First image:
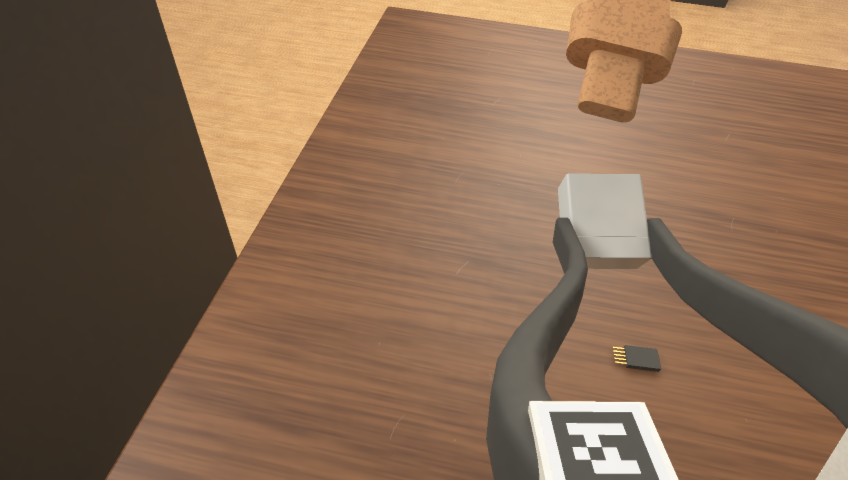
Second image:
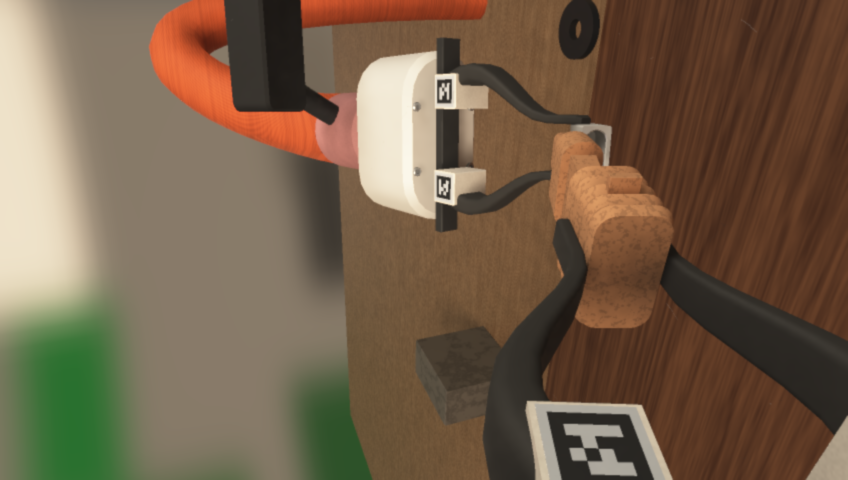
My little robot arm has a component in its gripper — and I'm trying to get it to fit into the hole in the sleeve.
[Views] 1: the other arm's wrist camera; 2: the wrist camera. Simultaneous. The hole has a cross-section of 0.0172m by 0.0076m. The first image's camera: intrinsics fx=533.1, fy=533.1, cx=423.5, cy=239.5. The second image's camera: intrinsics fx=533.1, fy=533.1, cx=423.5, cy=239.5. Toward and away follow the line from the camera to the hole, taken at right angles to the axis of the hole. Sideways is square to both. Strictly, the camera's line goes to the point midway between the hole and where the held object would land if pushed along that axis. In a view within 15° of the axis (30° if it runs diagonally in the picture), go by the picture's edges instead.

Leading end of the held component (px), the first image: (605,111)
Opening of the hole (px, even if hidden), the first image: (598,182)
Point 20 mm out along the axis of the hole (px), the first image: (591,120)
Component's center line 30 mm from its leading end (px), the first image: (625,26)
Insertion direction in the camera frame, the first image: [-0.01, 0.95, -0.31]
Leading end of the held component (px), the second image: (559,151)
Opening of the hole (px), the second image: (595,153)
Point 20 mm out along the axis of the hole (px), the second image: (608,158)
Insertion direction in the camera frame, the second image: [0.07, -0.25, 0.97]
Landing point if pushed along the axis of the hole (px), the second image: (553,148)
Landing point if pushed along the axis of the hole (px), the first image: (610,156)

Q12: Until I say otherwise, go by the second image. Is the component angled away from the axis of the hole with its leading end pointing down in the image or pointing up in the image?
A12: Up

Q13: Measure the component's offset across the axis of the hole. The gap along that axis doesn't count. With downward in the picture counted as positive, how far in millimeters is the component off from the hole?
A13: -2 mm

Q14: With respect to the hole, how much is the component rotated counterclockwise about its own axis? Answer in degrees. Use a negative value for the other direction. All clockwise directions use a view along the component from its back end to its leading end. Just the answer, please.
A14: 0

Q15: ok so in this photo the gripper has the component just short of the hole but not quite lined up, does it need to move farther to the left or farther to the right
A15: farther to the right

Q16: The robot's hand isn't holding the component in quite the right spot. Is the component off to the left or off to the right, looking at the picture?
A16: It's off to the left.

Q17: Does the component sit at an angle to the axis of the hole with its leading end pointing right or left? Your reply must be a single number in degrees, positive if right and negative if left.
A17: -3

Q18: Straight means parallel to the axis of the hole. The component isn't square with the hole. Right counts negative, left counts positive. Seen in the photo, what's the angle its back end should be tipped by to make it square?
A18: 3°
